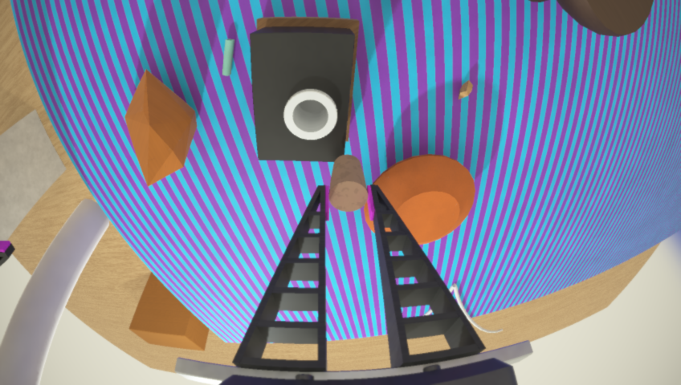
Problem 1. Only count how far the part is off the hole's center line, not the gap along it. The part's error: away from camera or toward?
Away from the camera.
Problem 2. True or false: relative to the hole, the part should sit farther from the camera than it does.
False
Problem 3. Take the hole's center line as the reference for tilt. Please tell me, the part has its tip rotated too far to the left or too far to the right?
Too far to the right.
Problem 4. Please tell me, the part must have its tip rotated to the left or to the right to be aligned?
To the left.
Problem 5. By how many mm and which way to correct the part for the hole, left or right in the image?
21 mm left
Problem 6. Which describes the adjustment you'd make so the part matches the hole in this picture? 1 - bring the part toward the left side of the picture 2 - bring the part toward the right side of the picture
1
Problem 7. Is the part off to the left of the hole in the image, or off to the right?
It's off to the right.
